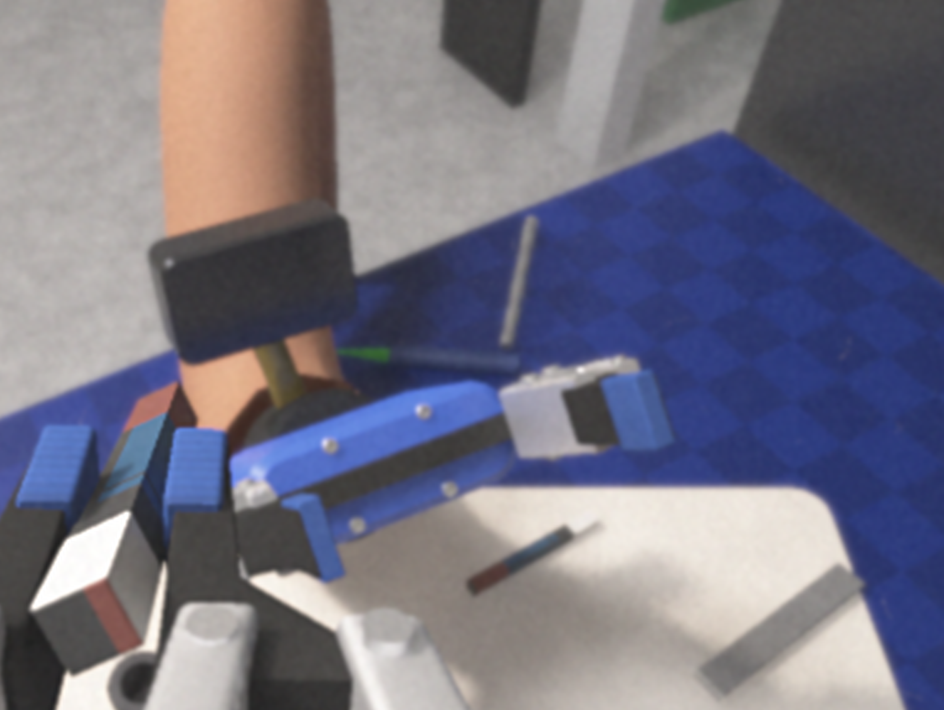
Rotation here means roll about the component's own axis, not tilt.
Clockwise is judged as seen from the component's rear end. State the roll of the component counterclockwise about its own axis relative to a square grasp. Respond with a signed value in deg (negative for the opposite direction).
+27
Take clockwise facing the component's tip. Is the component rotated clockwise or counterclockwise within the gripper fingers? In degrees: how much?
clockwise, 27°
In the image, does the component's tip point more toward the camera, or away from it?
away
